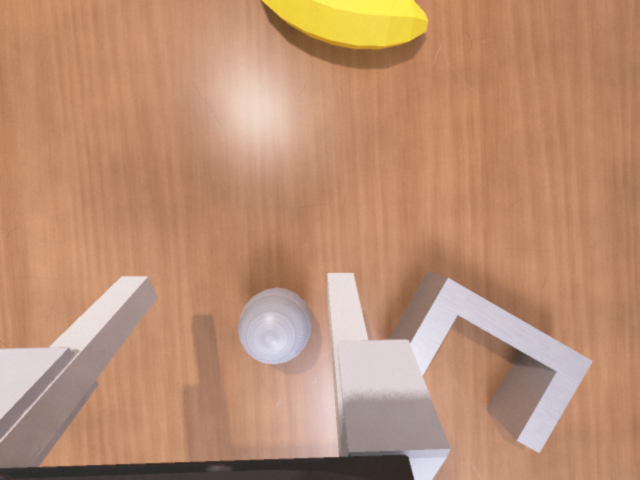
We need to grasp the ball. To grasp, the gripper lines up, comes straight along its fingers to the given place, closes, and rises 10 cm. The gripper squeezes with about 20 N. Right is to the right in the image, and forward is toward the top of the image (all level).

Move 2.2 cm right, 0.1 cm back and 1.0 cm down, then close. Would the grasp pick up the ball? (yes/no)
no

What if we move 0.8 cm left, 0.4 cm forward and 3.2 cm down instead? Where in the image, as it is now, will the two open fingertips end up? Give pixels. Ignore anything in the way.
(176, 266) and (309, 264)

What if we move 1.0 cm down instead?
(166, 282) and (326, 279)

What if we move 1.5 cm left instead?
(119, 286) and (293, 283)

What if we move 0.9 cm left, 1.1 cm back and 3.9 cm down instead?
(180, 291) and (308, 288)

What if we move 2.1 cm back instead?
(154, 334) and (327, 330)

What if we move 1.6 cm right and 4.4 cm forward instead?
(189, 184) and (363, 183)

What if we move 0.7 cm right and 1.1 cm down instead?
(184, 281) and (340, 278)
